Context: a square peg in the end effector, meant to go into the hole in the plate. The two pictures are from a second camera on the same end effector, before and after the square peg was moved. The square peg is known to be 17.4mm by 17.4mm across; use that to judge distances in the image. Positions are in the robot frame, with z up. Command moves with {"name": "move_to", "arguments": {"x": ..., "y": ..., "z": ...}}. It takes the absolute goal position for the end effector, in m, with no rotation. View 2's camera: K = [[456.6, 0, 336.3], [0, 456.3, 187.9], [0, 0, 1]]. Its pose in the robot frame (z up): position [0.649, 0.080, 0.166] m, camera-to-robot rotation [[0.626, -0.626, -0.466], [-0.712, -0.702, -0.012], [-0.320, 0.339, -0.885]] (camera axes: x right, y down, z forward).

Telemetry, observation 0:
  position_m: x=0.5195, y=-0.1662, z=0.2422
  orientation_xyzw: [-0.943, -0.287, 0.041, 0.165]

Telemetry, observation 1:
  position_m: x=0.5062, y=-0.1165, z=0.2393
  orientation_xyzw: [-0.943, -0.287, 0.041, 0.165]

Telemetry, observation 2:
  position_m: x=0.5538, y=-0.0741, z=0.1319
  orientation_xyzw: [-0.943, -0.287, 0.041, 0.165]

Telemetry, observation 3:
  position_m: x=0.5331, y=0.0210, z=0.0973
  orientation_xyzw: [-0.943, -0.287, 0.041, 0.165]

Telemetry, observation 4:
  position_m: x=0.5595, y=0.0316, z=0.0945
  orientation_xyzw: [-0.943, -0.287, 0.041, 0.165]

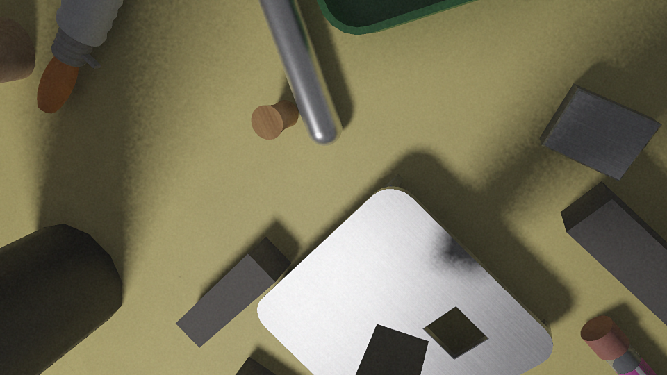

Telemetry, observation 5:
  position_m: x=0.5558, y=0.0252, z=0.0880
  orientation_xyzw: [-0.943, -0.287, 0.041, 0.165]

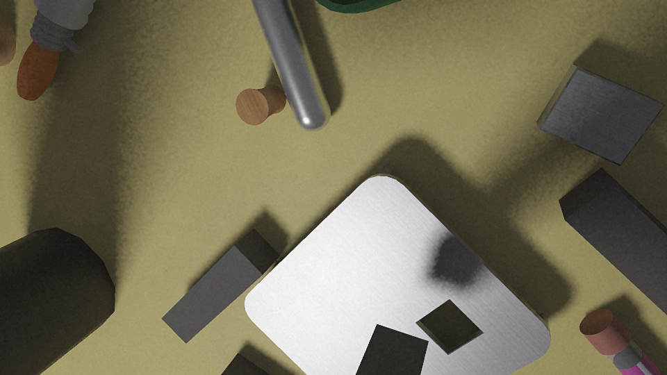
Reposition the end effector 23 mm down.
{"name": "move_to", "arguments": {"x": 0.5558, "y": 0.0252, "z": 0.0650}}
